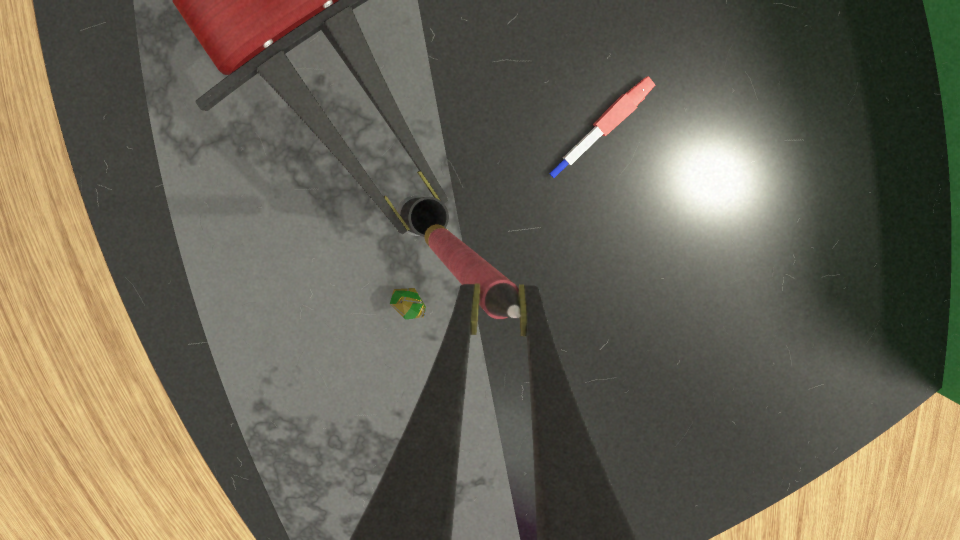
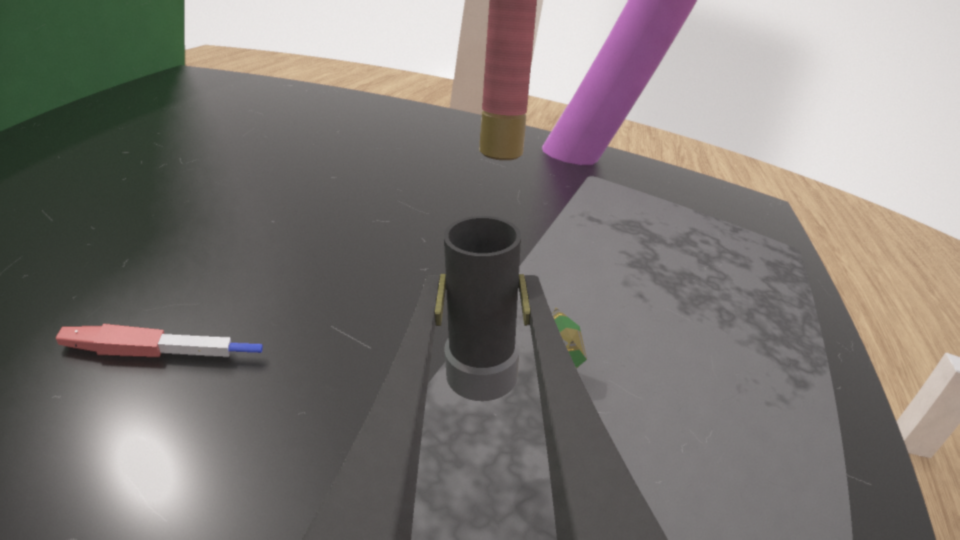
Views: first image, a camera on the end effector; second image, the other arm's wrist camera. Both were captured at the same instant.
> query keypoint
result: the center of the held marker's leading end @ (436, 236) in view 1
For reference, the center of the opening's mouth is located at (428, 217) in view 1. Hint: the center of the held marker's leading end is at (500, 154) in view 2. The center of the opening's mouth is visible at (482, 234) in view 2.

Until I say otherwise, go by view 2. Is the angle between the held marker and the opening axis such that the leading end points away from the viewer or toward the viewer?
toward
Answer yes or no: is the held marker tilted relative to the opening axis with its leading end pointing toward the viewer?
yes
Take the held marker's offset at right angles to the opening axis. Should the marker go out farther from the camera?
No
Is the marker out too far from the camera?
Yes
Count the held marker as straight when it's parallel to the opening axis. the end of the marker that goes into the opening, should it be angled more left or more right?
right
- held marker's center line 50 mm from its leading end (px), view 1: (458, 257)
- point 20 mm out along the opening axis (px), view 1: (435, 218)
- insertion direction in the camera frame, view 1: [-0.25, -0.12, 0.96]
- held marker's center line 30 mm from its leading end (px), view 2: (509, 44)
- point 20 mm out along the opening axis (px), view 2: (482, 168)
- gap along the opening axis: 20.8 mm
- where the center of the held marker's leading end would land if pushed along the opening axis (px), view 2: (499, 221)
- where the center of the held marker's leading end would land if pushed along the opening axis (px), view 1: (429, 234)
